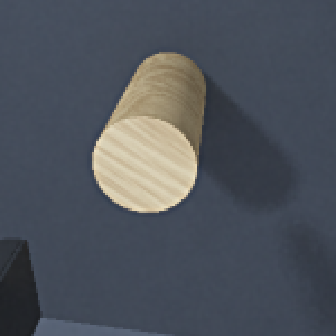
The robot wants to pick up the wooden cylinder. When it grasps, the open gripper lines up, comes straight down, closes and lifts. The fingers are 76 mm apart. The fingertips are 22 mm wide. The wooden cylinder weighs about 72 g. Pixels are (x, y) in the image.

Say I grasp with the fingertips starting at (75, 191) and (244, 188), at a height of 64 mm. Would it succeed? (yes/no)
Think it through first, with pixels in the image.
Way in: clear.
The fingers overlap it by 39 mm from their tips.
They meet a corner or a slope.
That's too steep for friction to hold.
Answer: no
